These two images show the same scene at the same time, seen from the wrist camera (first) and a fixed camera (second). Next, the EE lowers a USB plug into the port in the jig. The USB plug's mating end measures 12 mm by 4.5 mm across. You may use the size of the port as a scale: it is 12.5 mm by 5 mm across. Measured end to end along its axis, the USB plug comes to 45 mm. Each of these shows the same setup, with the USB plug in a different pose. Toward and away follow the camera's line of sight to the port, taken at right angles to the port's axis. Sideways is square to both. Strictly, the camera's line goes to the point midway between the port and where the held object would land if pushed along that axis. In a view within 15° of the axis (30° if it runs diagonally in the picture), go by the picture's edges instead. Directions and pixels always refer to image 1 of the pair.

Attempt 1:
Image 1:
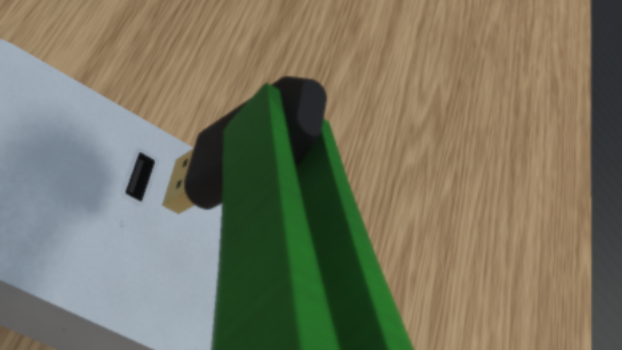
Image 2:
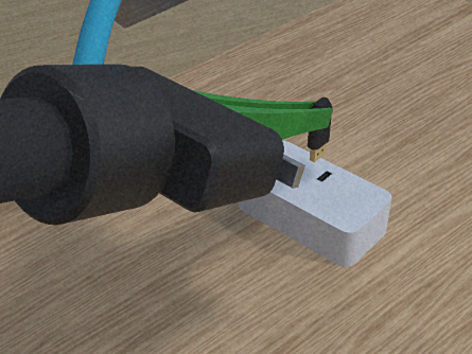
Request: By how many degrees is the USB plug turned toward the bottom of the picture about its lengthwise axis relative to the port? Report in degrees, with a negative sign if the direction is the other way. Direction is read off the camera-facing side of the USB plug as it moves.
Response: 0
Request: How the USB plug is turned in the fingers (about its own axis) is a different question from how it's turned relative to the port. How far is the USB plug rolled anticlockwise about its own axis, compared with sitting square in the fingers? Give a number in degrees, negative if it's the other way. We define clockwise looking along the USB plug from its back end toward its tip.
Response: 0
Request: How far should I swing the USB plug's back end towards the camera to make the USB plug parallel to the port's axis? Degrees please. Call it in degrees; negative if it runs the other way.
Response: 0
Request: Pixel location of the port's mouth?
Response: (140, 176)
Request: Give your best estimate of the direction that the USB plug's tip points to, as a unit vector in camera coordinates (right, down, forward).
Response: [-0.54, 0.40, 0.74]

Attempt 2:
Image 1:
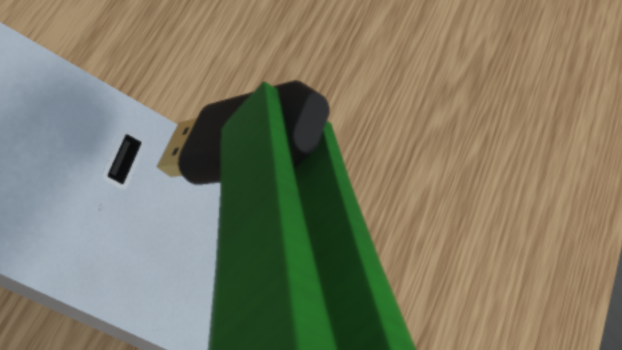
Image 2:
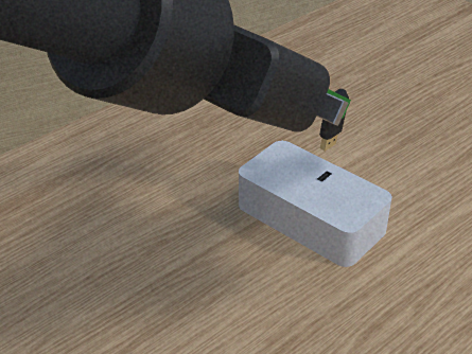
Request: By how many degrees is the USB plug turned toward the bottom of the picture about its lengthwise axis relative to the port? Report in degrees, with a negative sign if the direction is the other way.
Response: -4
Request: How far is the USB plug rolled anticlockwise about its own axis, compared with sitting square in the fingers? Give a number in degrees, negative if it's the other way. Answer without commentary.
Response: -4
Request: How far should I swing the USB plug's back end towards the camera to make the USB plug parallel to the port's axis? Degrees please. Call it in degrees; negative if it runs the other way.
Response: 4
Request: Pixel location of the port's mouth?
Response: (124, 159)
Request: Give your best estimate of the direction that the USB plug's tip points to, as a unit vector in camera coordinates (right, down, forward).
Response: [-0.55, 0.17, 0.82]

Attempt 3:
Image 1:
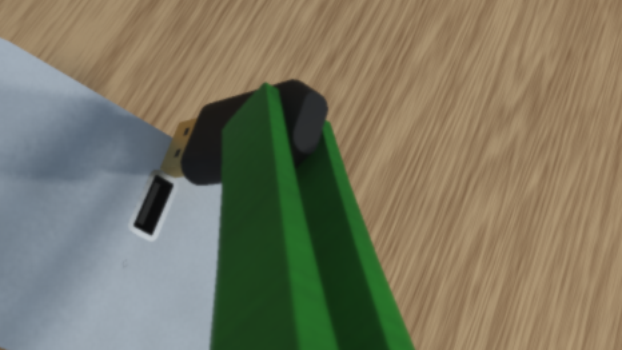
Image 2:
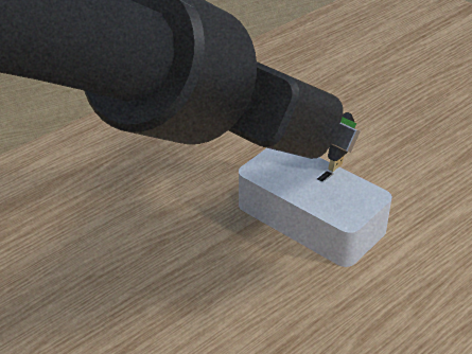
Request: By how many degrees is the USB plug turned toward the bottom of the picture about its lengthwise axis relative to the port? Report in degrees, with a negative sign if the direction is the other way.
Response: 1
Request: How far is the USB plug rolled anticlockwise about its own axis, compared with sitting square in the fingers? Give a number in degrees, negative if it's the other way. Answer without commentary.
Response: 0
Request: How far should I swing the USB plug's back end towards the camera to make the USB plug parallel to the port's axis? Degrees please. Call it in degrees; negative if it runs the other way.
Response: 4
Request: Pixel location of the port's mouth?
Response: (153, 204)
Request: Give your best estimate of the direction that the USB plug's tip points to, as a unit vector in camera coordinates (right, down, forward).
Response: [-0.53, 0.17, 0.83]

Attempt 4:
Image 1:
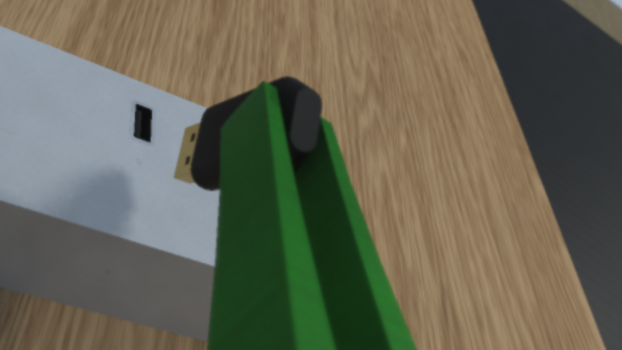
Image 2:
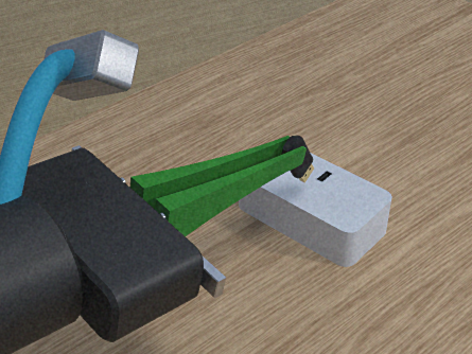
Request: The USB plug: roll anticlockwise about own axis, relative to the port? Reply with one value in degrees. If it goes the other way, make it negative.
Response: 1
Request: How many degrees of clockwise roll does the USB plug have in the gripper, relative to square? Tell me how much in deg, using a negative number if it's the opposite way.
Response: -10
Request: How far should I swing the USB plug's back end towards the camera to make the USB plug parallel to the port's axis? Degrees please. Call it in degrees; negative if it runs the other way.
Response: -27
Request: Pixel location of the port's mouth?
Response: (143, 122)
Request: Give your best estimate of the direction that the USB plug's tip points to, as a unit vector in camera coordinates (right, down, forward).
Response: [-0.46, 0.21, 0.86]

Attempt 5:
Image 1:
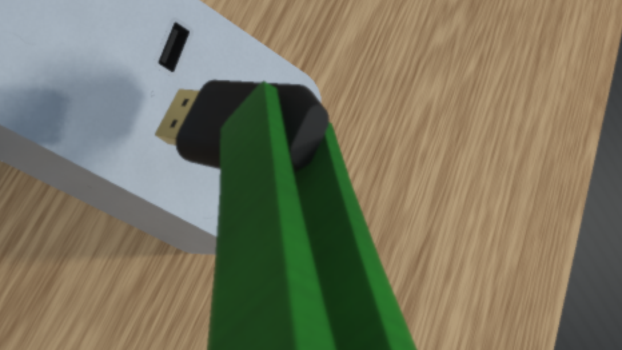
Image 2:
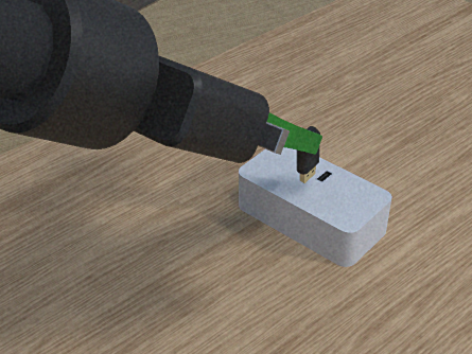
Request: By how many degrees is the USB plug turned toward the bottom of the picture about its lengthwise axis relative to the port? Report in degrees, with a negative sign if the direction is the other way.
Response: -2
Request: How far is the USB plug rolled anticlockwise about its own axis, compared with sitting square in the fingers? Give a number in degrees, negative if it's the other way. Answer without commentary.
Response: -2
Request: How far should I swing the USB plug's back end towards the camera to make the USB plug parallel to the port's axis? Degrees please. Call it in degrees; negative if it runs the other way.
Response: -4
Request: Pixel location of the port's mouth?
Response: (174, 47)
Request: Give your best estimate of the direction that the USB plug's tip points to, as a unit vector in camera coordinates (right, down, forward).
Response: [-0.55, -0.04, 0.84]

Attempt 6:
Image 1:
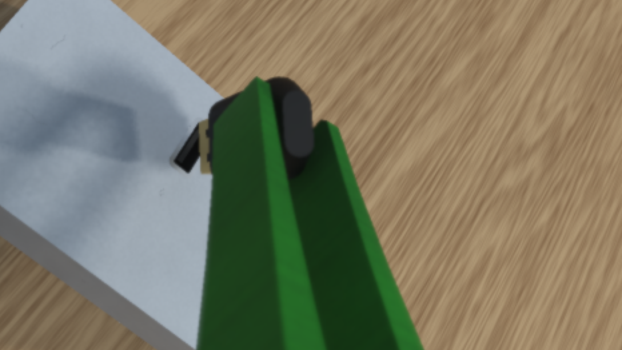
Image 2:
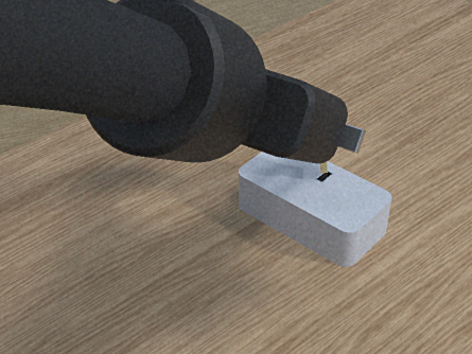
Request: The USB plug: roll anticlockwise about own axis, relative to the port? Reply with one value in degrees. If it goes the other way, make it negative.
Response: 37
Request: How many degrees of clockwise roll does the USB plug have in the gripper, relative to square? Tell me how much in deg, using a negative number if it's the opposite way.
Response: -28
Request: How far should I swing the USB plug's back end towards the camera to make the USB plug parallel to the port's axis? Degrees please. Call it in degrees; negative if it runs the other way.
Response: -9
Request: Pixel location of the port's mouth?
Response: (193, 147)
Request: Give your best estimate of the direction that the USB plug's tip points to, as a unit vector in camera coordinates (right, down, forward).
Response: [-0.32, 0.16, 0.93]
